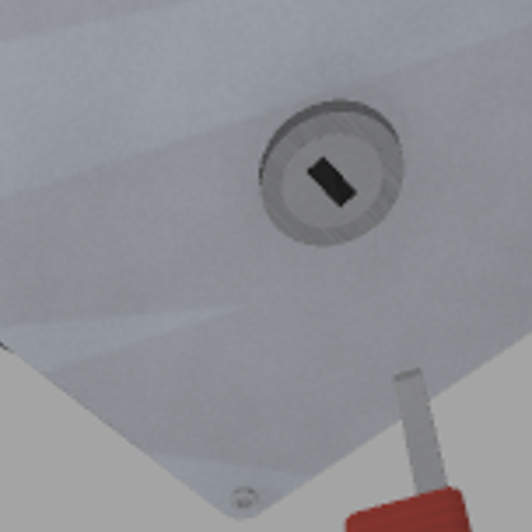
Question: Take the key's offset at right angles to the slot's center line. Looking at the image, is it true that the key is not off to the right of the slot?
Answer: No
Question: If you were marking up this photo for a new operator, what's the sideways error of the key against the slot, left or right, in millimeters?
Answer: Right, 4.2 mm
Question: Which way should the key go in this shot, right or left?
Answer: It should go left.
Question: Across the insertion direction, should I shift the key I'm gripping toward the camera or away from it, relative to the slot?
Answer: I should shift it away from the camera.
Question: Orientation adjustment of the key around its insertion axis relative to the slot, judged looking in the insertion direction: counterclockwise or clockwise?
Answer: counterclockwise
